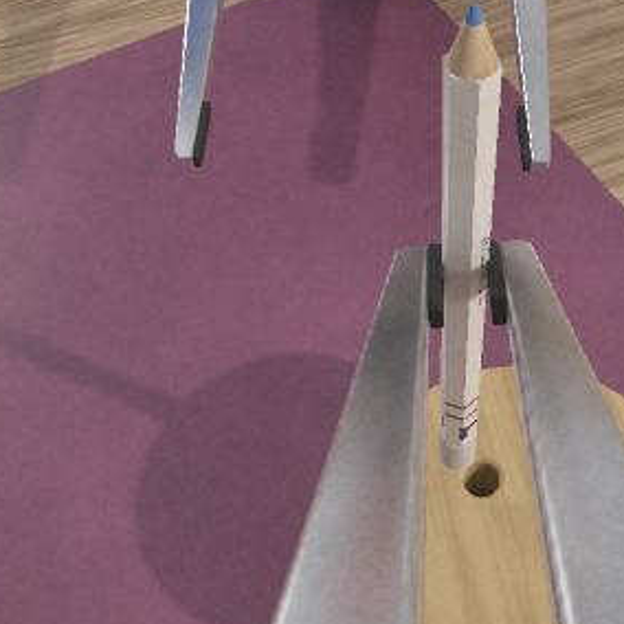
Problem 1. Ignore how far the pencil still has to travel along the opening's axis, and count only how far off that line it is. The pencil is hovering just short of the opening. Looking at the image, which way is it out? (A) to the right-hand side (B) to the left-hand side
B
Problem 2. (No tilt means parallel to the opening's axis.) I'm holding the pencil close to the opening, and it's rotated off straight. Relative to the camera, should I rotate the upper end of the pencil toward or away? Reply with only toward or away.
away
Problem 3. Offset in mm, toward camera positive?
-2 mm
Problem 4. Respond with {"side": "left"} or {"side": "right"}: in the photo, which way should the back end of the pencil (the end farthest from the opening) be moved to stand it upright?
{"side": "left"}
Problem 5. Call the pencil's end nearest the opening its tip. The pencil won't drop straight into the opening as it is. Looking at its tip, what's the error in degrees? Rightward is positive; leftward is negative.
-3°
